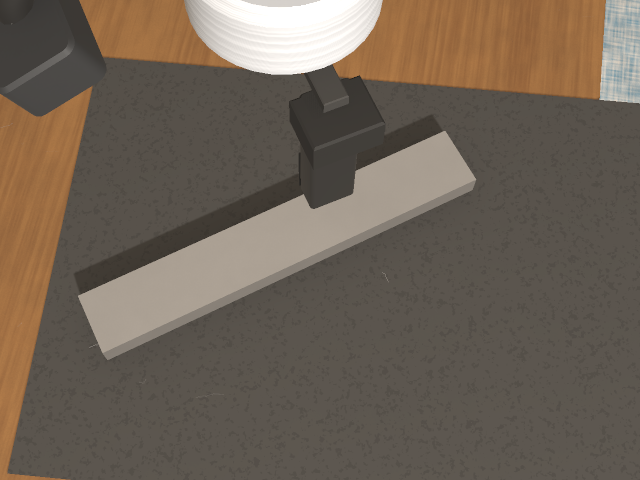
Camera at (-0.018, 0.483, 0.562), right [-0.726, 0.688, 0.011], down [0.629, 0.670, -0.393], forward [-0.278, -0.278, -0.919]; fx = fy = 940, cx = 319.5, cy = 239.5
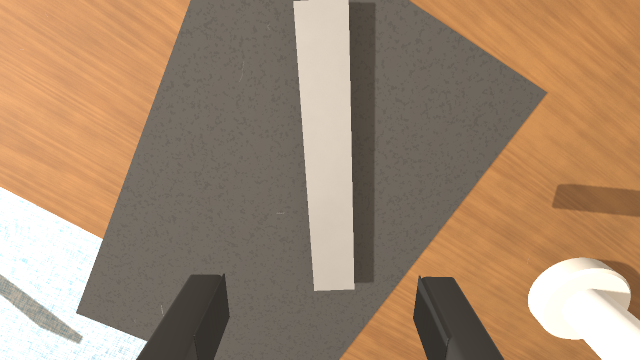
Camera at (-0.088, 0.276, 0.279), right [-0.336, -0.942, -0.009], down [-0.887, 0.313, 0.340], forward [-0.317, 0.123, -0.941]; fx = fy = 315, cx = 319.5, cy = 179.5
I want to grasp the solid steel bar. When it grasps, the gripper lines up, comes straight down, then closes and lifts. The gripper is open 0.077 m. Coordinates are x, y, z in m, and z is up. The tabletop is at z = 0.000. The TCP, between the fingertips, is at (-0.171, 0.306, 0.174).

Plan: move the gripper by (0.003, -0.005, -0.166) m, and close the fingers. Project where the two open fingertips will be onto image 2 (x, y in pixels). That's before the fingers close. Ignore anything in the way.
(284, 165) and (369, 165)

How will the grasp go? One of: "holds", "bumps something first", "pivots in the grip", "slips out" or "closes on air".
holds

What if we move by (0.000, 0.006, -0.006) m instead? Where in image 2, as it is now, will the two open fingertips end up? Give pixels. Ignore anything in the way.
(219, 289) and (398, 291)

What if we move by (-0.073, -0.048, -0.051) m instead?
(371, 309) and (496, 310)
